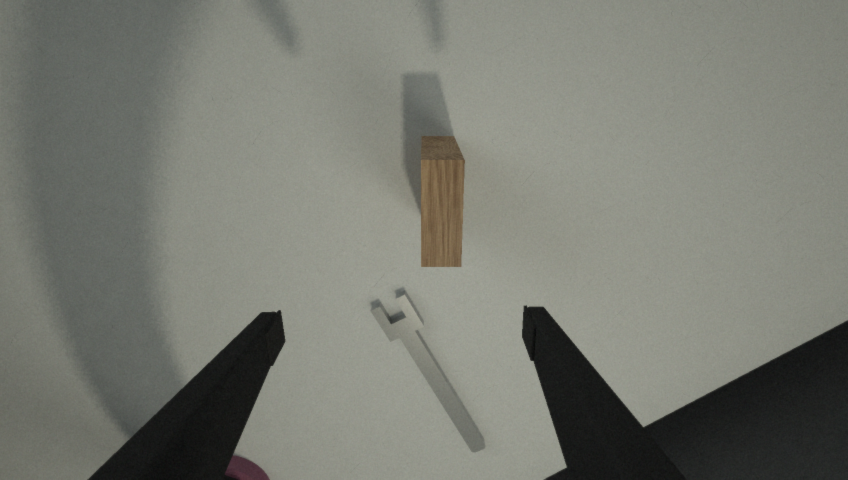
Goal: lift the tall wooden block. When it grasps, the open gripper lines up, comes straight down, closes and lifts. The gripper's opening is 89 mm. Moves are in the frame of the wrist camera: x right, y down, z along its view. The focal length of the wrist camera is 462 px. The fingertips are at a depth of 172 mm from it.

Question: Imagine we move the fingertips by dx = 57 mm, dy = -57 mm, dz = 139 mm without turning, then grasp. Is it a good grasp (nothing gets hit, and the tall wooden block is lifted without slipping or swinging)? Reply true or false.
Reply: false

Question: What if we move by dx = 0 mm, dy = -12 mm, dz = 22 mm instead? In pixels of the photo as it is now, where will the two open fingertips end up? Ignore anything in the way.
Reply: (299, 288) and (511, 283)

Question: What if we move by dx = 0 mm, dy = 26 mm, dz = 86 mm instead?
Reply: (330, 343) and (489, 340)

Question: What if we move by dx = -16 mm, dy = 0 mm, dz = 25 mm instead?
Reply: (262, 314) and (471, 310)

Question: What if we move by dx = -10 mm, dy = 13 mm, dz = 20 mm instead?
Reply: (274, 348) and (488, 344)
